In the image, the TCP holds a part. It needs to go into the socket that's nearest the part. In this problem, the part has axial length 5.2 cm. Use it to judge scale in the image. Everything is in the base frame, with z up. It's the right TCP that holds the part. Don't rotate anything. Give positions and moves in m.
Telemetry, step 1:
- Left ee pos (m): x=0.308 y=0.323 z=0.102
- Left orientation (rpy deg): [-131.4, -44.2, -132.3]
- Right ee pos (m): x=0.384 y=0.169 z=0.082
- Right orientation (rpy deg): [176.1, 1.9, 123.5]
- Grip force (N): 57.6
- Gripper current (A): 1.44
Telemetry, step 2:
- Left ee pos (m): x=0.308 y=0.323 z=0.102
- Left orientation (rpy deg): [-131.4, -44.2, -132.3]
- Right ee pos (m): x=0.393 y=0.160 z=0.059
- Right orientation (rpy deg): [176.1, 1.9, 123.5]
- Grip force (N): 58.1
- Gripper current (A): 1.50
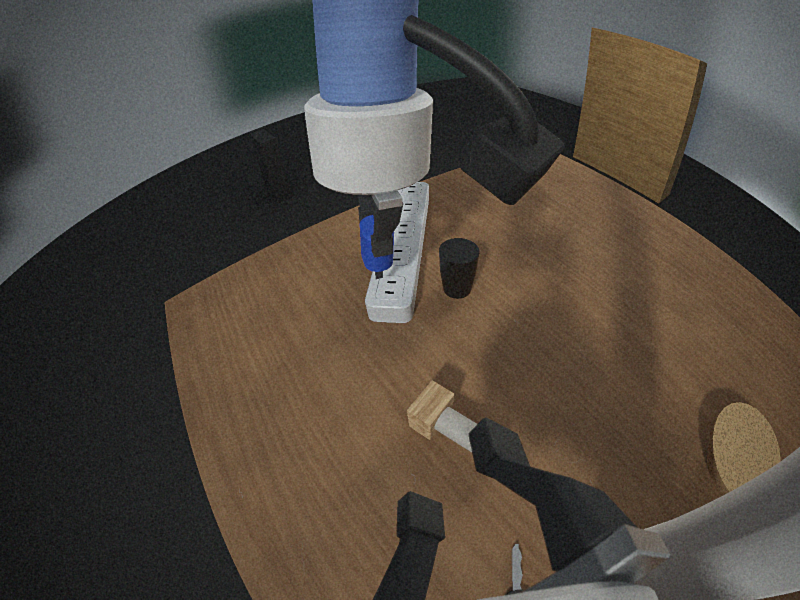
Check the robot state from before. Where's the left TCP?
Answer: x=0.308 y=0.323 z=0.102
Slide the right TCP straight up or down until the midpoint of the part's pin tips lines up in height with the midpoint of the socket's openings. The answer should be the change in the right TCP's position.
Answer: x=0.000 y=0.000 z=-0.016
